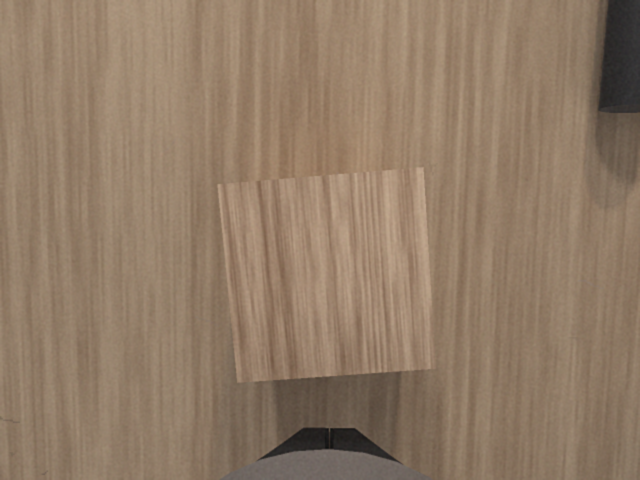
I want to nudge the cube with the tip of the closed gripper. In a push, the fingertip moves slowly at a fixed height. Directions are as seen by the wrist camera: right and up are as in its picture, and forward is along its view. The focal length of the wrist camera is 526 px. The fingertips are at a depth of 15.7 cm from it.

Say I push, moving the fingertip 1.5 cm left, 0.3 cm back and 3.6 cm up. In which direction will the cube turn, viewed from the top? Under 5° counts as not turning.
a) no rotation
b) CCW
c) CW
c

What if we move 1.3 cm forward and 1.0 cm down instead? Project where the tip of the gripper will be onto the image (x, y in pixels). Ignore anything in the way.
(328, 455)
